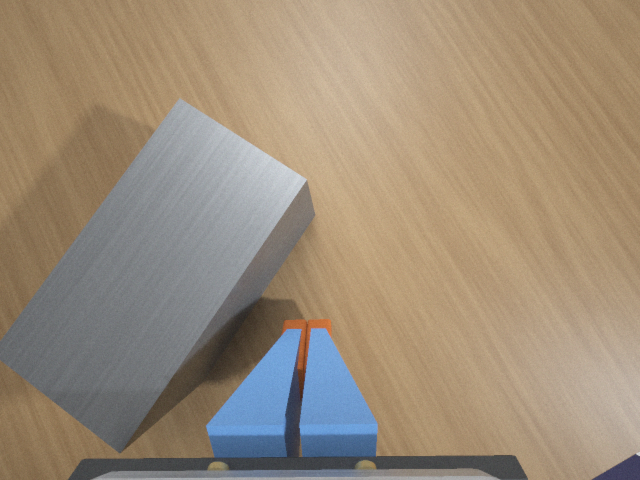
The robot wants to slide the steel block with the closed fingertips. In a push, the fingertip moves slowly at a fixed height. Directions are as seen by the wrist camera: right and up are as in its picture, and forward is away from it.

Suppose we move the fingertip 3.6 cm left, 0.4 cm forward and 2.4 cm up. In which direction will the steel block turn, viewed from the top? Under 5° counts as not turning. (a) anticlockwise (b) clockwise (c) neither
c

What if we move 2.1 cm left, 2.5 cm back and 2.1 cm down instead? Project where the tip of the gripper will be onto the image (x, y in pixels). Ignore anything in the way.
[246, 414]

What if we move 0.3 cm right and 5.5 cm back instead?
[312, 400]

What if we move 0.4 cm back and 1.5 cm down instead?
[307, 373]

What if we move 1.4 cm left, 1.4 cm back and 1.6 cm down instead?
[270, 385]

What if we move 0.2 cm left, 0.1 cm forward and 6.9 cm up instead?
[303, 177]

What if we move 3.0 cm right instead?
[375, 334]

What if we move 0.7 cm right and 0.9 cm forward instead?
[322, 327]
